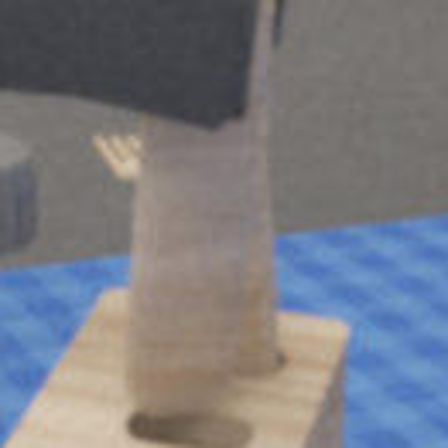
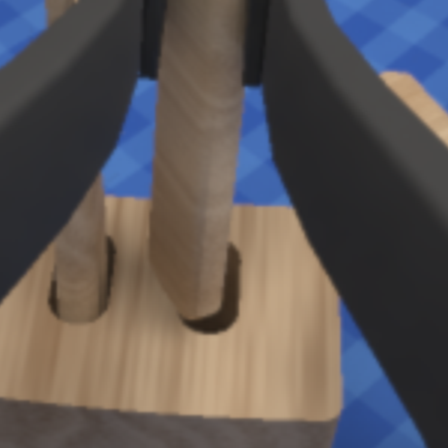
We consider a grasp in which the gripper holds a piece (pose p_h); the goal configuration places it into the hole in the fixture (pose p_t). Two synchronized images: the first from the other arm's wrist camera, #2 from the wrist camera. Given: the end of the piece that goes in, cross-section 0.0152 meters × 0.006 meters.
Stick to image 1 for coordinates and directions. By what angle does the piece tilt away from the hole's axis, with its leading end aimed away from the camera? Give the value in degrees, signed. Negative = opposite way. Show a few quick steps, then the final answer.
If it were straight, the piece would be seen about 54° from end-on
It's seen about 51° from end-on
Its rear end leans 54 - 51 = 3° towards the camera, so its leading end points away from the camera
Final answer: 3
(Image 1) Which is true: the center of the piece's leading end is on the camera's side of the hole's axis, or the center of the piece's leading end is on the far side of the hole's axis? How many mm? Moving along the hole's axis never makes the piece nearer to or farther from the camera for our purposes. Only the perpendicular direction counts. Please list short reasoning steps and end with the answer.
Image 1: leading end at (175, 406), hole at (189, 430)
Image 2: leading end at (182, 297), hole at (210, 284)
Let g be the gap along the axis, d the offset away from image 1's camera, and s the offset to the right in image 1
s ≈ -1.7 mm
In image 1 it looks 3.3 mm out along the axis: 0.8 g + 0.6 d = 3.3
In image 2 it looks -3.8 mm across the axis (right is positive): -0.95 d - 0.32 s = -3.8
Solving: g = 0.7 mm, d = 4.6 mm
Final answer: 4.6 mm to the far side
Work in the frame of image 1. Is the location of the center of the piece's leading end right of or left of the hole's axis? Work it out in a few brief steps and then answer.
Leading end at (175, 406), hole at (189, 430)
Gap along the axis ≈ 0.6 mm
Pushed straight in, it lands at (175, 410)
Its miss has a component of 12.6 px left
Scale that way ≈ 7.36 px/mm
Offset = 12.6 / 7.36 = 1.7 mm
Final answer: Left
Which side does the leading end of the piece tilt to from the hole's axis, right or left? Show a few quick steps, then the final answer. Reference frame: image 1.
Leading end at (175, 406)
30 mm back along its center line: (194, 221)
If it were straight, that would be at (167, 213)
The difference has a component of 27.1 px right
At about 8.06 px/mm, that's 27.1 / 8.06 = 3.4 mm
Its rear end leans asin(3.4 / 30) = 7° that way, so its leading end points left
Final answer: Left
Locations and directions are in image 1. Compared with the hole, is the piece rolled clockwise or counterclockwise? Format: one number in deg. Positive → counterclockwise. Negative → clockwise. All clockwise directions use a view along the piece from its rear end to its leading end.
32
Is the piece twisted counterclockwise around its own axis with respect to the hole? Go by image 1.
Yes
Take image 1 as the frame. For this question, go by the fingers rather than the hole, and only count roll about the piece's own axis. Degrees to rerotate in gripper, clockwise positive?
+32°
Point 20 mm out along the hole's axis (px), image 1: (184, 305)
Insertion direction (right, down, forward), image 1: [-0.01, 0.76, 0.65]
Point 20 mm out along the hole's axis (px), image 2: (216, 199)
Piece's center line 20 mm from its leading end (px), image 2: (190, 199)
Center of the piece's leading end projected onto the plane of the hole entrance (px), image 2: (182, 299)
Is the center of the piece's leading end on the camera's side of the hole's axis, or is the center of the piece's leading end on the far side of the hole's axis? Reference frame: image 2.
Camera's side
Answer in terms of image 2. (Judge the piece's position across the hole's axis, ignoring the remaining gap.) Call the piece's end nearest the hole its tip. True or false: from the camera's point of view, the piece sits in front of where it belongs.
True
